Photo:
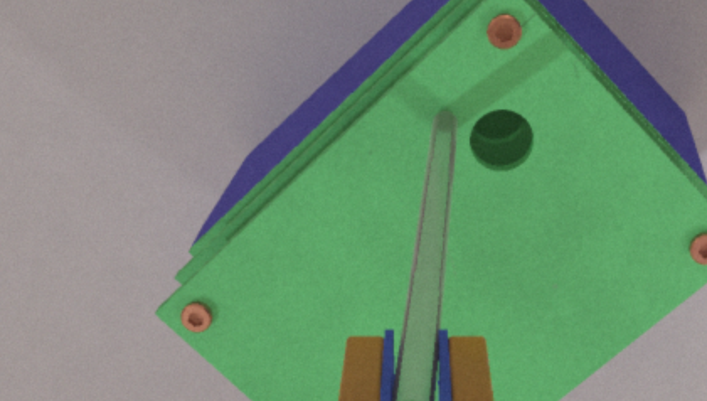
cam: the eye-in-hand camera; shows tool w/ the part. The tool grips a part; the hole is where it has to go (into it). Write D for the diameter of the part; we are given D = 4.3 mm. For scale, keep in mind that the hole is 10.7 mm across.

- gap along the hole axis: 0.7 mm

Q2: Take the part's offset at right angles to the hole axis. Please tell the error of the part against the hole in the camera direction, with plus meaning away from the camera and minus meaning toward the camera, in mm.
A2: -4.2 mm

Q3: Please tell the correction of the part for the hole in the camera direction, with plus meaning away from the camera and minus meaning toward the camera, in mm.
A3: +4.2 mm
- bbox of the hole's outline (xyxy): [469, 109, 533, 171]
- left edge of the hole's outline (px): [469, 144]
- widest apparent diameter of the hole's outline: 64 px
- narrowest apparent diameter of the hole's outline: 61 px
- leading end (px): [445, 123]

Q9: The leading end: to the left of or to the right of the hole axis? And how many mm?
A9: 9.0 mm left
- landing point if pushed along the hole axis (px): [445, 122]
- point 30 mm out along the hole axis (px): [512, 199]
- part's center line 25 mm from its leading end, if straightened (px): [446, 168]
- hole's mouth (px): [501, 140]

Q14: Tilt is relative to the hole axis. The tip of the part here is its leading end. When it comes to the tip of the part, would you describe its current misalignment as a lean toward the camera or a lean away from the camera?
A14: Toward

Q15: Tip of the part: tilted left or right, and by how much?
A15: Right by 3°
